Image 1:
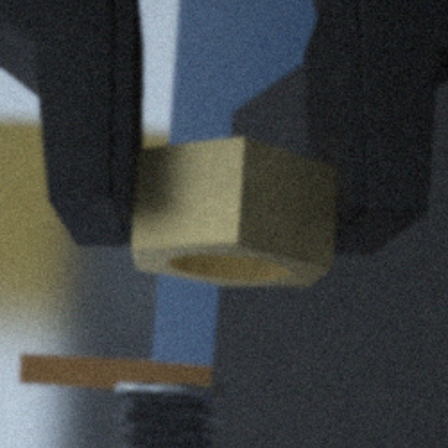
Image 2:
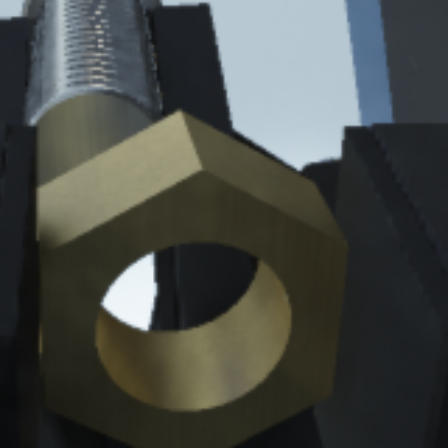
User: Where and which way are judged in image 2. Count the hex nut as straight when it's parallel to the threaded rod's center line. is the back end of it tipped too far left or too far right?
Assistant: right
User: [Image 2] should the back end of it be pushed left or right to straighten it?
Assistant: left
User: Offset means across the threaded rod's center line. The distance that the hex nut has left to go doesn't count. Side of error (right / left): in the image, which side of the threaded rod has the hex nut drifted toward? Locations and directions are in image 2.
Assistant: Right
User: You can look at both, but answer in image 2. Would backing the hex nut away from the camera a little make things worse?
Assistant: Yes
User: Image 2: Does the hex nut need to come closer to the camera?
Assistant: Yes.
